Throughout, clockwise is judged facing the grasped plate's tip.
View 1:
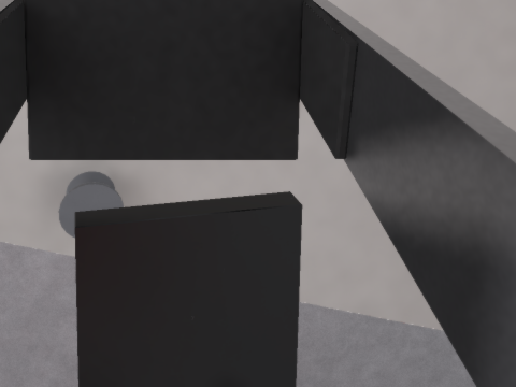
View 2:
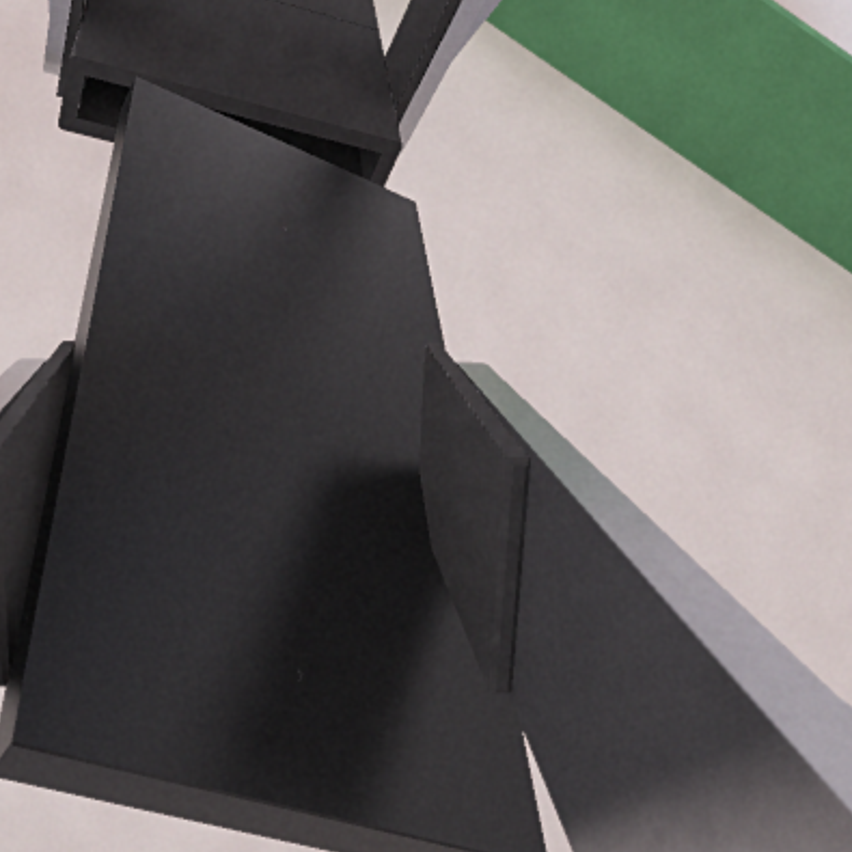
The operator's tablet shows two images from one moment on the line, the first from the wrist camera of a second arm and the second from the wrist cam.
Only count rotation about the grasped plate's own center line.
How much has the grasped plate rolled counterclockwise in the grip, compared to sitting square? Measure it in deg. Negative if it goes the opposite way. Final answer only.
+26
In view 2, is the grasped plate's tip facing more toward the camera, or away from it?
away
